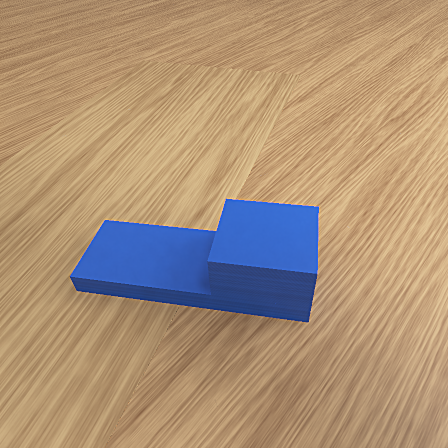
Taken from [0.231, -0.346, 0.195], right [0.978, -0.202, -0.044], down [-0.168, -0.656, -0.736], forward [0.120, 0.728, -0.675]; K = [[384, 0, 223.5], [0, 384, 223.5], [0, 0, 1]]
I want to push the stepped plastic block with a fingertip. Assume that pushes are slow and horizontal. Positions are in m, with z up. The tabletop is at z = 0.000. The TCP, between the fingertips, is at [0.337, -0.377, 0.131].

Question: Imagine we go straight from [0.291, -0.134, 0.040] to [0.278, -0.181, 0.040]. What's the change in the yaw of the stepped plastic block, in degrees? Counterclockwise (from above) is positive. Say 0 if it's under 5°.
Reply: -12
